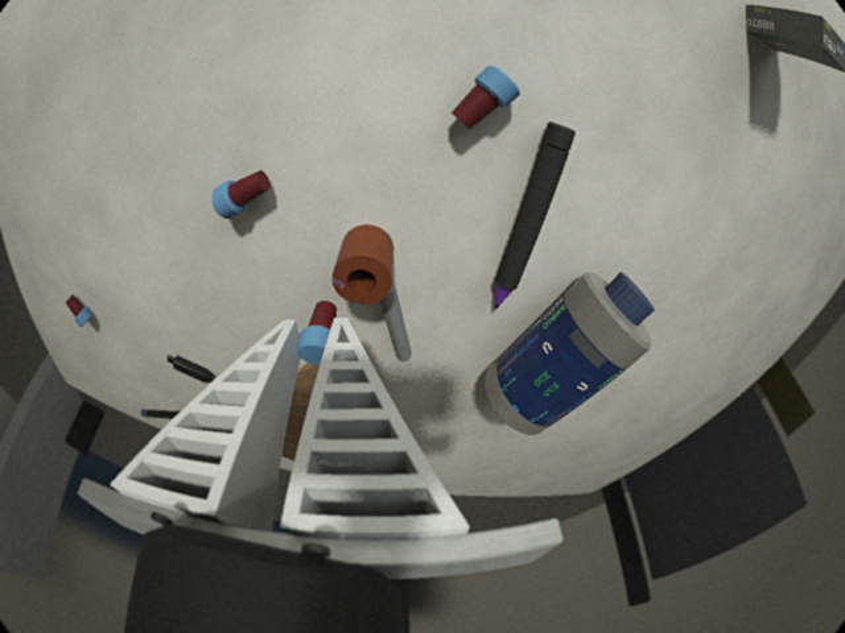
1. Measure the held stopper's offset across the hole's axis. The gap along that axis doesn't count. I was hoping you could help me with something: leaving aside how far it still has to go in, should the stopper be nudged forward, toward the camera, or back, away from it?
forward
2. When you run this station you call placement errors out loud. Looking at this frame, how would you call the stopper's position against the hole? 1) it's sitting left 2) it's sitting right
1
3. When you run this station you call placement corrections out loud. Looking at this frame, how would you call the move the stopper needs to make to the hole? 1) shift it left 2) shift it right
2
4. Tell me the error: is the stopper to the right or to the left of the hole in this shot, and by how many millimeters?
To the left, 11.9 millimeters
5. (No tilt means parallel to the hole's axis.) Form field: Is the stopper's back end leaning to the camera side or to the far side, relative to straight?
The back end leans 7° to the far side.
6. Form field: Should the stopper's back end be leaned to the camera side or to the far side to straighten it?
The back end should be leaned 7° to the camera side.
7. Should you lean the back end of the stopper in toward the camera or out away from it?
toward
